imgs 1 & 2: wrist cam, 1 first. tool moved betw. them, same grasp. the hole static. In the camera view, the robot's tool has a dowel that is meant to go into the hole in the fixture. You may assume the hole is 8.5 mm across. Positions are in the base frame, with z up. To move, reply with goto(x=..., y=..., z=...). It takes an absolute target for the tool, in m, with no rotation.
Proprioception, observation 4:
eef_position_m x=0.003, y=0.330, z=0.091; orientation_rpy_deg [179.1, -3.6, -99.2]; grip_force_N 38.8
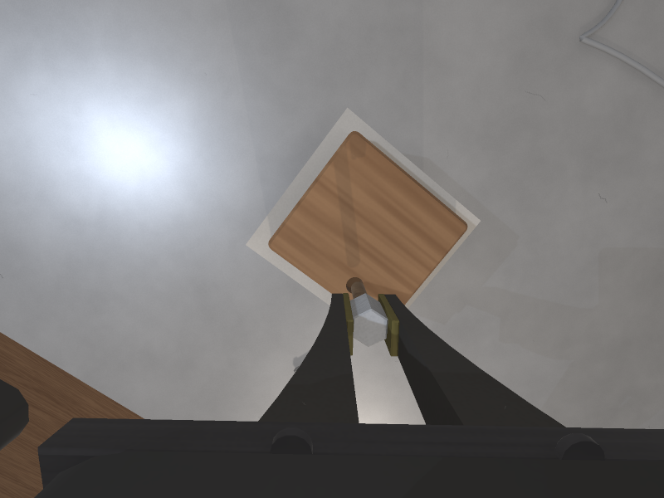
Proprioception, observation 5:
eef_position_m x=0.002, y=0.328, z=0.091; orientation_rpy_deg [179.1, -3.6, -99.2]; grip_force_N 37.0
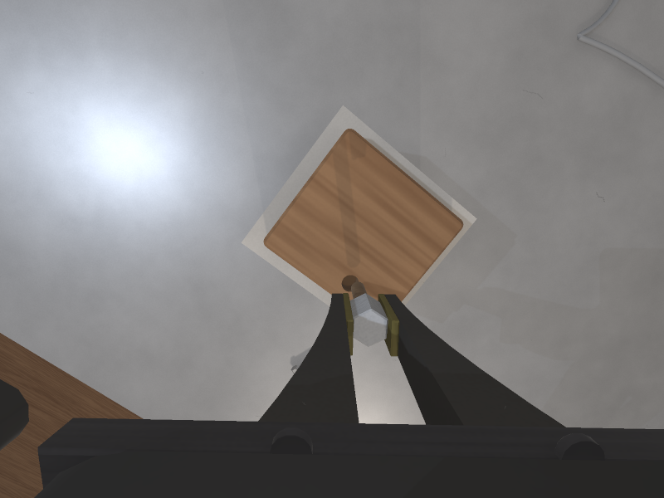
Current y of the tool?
0.328 m

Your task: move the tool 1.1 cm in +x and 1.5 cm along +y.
goto(x=0.013, y=0.343, z=0.091)
